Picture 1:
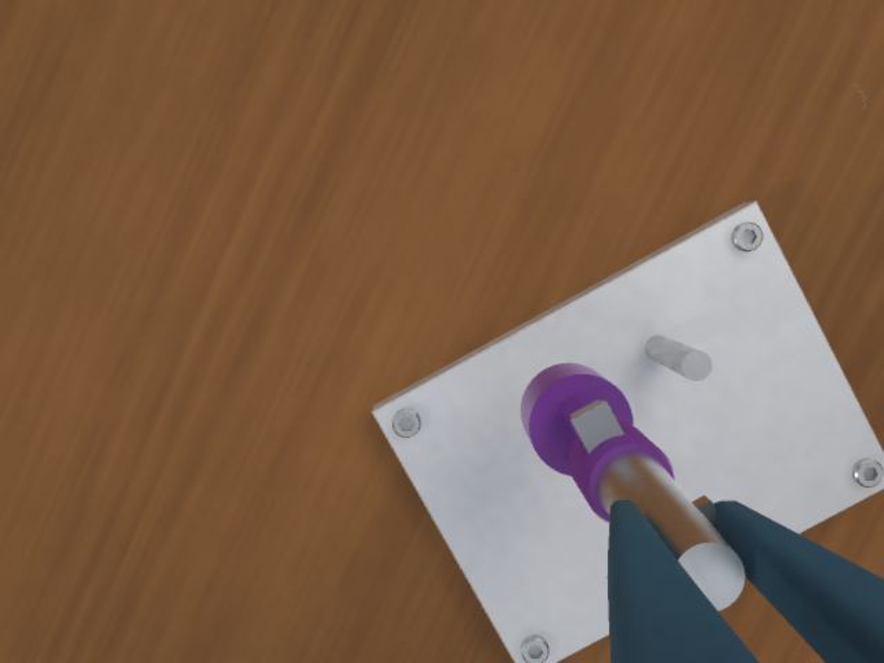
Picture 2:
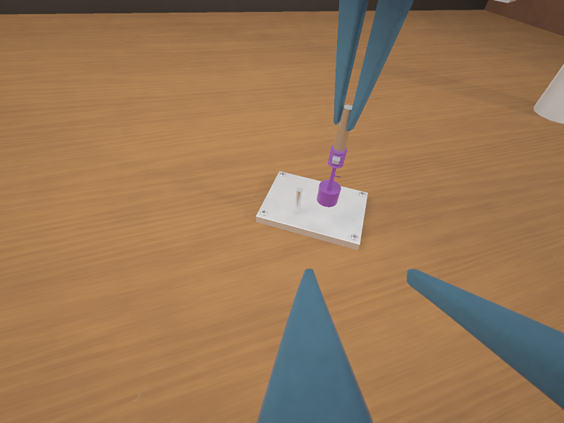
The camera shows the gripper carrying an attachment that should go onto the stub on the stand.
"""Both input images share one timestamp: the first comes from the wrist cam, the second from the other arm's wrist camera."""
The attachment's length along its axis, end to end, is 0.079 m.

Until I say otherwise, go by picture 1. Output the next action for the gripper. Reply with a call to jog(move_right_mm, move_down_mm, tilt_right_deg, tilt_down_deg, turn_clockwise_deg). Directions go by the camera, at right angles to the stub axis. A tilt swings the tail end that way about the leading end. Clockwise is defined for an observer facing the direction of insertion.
jog(23.2, -7.9, 0, 0, 0)
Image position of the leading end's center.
(567, 409)
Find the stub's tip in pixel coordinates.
(697, 365)
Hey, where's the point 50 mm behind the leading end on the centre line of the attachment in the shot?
(632, 486)
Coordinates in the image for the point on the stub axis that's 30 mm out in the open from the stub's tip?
(759, 394)
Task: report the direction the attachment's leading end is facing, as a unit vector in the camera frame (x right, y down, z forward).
[-0.01, -0.10, 0.99]
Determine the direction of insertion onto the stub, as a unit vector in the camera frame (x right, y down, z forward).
[-0.01, -0.10, 0.99]
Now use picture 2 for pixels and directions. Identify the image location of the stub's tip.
(299, 189)
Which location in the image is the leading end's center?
(326, 199)
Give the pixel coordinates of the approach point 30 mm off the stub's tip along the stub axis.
(303, 160)
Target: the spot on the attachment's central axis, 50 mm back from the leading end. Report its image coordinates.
(339, 147)
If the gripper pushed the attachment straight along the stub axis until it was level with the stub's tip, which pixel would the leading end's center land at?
(326, 200)
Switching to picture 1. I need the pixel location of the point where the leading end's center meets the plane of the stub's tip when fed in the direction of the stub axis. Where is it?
(567, 409)
